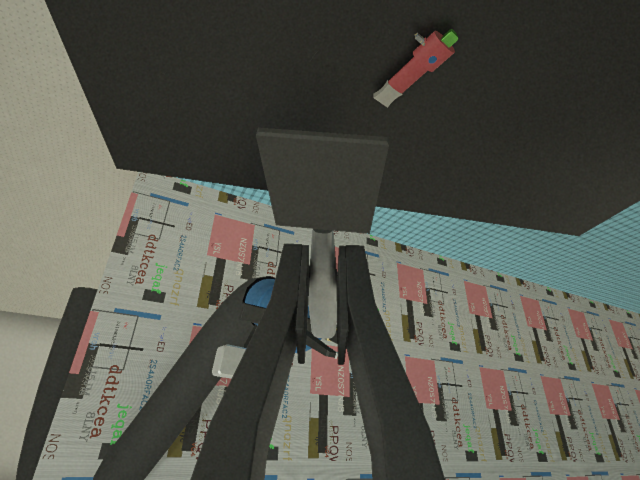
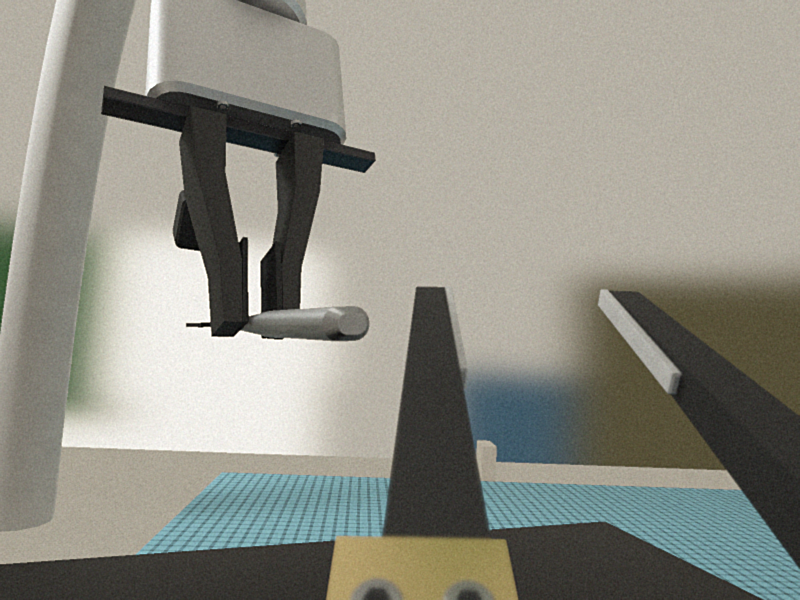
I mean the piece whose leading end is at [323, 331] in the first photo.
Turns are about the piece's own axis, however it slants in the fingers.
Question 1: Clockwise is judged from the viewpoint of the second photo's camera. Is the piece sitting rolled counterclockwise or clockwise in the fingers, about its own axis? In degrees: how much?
Counterclockwise, 5 deg
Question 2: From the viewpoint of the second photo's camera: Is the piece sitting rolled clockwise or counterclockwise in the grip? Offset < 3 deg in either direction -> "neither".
Counterclockwise
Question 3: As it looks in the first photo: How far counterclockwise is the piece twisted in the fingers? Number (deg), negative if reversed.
-5
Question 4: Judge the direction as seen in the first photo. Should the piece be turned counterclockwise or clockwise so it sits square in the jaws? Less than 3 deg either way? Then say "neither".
Counterclockwise
